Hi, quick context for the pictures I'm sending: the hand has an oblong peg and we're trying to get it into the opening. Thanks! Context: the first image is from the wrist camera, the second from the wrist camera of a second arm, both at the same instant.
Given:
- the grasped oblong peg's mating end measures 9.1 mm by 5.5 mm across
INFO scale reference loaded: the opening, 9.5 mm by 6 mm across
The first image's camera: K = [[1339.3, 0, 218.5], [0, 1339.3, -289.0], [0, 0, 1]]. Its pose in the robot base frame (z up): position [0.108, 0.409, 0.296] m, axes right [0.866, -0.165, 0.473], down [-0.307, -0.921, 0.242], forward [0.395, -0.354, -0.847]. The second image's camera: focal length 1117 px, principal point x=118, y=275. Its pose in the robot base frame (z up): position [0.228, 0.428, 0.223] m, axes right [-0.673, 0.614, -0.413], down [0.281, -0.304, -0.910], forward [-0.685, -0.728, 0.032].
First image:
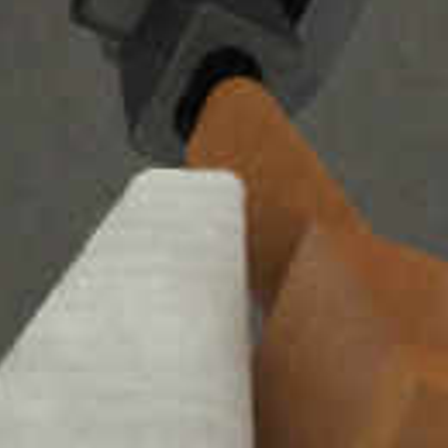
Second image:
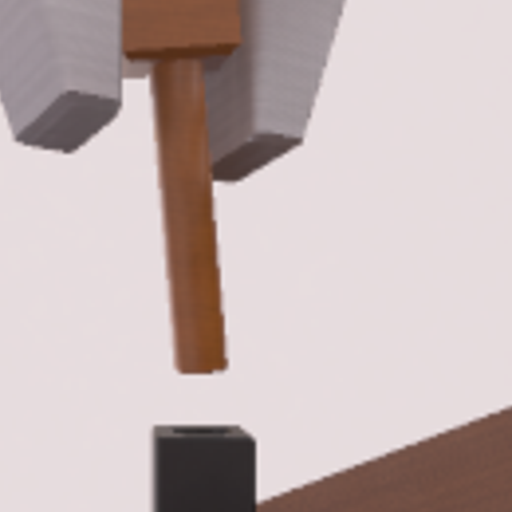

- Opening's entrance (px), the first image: x=219, y=101
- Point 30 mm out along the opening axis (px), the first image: x=275, y=274
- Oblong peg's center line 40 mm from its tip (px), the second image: x=169, y=6
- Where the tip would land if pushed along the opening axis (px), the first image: x=218, y=101
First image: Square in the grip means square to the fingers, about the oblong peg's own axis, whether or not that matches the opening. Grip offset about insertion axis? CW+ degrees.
+23°
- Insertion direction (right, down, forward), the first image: [-0.11, -0.07, 0.99]
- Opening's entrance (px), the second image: x=200, y=430
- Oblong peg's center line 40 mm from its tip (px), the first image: x=405, y=418
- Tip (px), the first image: x=228, y=131
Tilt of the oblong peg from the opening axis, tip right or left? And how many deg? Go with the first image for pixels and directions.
Left, 6°
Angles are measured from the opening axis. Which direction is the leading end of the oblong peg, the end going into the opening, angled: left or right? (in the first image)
left
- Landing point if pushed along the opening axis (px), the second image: x=201, y=430
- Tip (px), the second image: x=200, y=370
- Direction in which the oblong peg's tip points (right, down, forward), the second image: [0.09, 1.00, 0.01]
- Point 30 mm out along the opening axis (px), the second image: x=199, y=158
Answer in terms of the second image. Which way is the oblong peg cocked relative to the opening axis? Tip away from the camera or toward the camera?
Away
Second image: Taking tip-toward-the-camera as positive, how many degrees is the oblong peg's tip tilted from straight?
-4 degrees
